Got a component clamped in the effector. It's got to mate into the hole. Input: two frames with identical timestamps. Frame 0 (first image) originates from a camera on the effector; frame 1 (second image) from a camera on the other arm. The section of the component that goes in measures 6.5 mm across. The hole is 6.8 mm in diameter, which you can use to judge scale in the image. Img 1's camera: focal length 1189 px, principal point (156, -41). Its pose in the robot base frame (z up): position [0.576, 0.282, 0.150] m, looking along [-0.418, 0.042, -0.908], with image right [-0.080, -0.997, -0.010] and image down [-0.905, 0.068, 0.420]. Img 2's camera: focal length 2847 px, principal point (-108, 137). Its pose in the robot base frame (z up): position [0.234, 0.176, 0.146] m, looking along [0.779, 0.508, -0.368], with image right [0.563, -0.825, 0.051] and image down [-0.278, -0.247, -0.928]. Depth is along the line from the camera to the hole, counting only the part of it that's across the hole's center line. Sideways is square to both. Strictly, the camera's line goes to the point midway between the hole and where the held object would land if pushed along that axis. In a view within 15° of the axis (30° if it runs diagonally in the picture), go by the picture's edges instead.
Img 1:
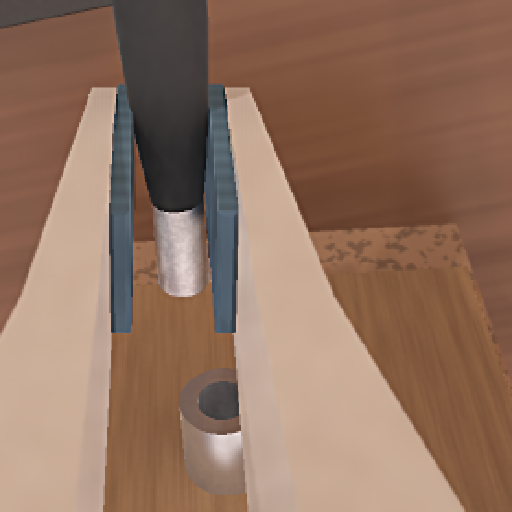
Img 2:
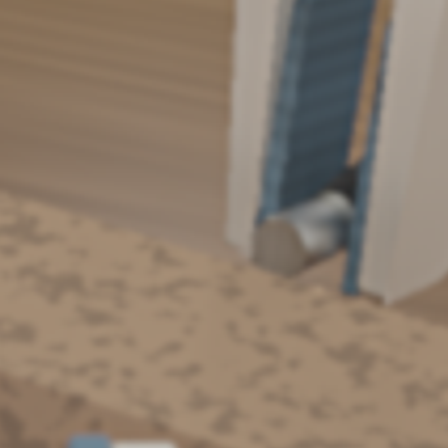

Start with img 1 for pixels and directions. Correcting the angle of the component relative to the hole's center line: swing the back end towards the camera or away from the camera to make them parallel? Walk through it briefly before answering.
Tip at (184, 281)
30 mm back along its center line: (165, 64)
If it were straight, that would be at (166, 75)
The difference has a component of 12.0 px away from the camera
At about 4.32 px/mm, that's 12.0 / 4.32 = 2.8 mm
Its back end leans asin(2.8 / 30) = 5° that way, so its tip points towards the camera
So: towards
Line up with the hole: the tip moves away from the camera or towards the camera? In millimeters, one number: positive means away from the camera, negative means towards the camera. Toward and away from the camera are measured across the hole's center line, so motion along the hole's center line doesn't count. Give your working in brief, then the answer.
Img 1: tip at (184, 281), hole at (222, 400)
Img 2: tip at (278, 248), hole at (218, 319)
Let g be the gap along the axis, d the offset away from img 1's camera, and s the offset to the right in img 1
s ≈ -3.7 mm
In img 1 it looks 14.2 mm out along the axis: 0.7 g + 0.71 d + 0.01 s = 14.2
In img 2 it looks 9.0 mm out along the axis: 0.57 g - 0.61 d + 0.54 s = 9.0
Solving: g = 19.8 mm, d = 0.5 mm
So: -0.5
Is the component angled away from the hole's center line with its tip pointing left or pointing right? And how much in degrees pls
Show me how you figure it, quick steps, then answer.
Tip at (184, 281)
30 mm back along its center line: (165, 64)
If it were straight, that would be at (166, 75)
The difference has a component of 0.0 px left
At about 8.6 px/mm, that's 0.0 / 8.6 = 0.0 mm
Its back end leans asin(0.0 / 30) = 0° that way
So: 0°
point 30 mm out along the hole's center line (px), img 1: (208, 215)
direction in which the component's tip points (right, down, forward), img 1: [0.08, 0.94, 0.33]
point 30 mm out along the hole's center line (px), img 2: (356, 223)
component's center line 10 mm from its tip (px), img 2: (321, 227)
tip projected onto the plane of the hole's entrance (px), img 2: (184, 312)
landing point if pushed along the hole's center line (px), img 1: (194, 399)
